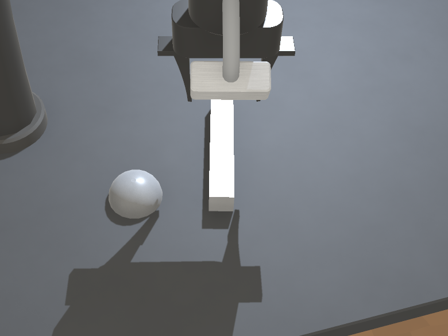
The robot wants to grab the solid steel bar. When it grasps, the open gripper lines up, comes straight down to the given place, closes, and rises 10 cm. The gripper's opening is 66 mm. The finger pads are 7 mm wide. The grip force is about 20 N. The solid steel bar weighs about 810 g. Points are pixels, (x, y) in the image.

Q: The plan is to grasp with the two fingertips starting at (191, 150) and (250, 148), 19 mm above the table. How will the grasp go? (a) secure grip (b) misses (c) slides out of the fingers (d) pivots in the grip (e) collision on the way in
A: a
